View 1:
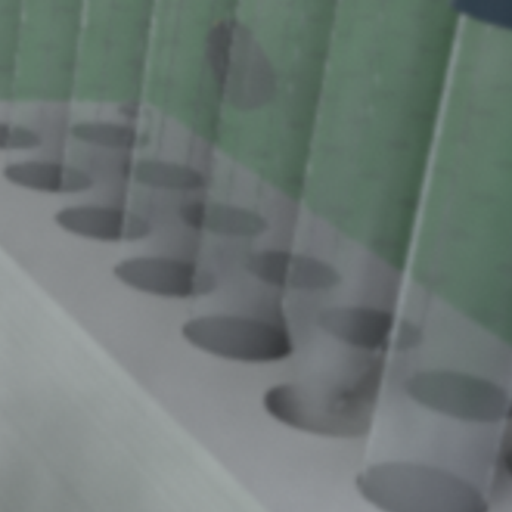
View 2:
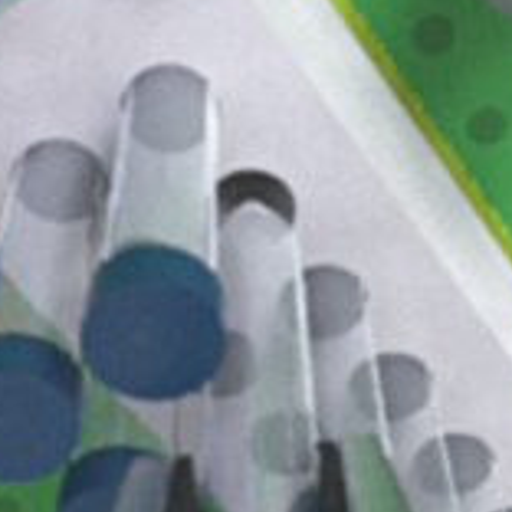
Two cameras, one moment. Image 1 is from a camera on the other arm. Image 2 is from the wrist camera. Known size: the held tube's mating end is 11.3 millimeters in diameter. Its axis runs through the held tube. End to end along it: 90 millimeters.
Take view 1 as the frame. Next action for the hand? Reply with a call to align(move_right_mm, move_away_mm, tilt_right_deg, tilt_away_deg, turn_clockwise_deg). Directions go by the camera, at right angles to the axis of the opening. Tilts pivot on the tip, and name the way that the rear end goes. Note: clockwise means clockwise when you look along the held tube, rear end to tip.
align(0.2, 0.0, 0, 0, 0)
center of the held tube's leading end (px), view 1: [321, 407]
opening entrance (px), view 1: [322, 409]
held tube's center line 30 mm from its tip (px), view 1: [380, 114]
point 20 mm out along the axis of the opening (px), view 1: [361, 218]
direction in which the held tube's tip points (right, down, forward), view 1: [-0.14, 0.91, 0.40]
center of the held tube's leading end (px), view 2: [251, 210]
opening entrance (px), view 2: [250, 210]
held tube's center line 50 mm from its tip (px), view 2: [260, 459]
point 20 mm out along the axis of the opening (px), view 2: [252, 295]
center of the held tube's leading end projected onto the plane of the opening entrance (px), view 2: [251, 210]
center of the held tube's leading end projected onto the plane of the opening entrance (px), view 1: [320, 409]
